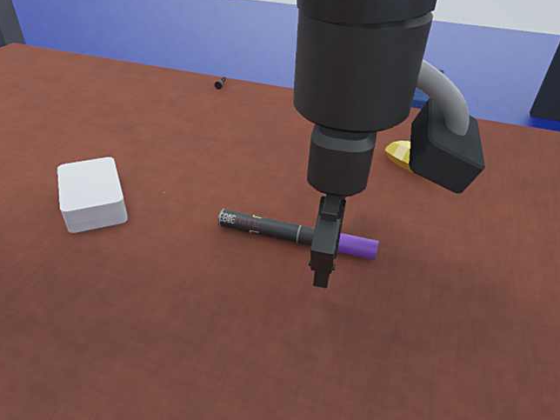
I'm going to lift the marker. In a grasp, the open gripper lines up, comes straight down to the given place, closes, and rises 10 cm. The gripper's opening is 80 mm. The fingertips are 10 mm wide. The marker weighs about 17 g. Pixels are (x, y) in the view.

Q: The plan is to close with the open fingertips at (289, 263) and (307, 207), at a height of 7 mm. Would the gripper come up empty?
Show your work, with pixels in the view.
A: Way in: clear.
The fingers overlap it by 9 mm from their tips.
Width at the pads: 16 mm
Once gripped, the pads press on it head-on.
Weight: about 17 g
Center of mass: (296, 233), 2 mm horizontally from the middle of where it's gripped
The pads can hold that.
Answer: No
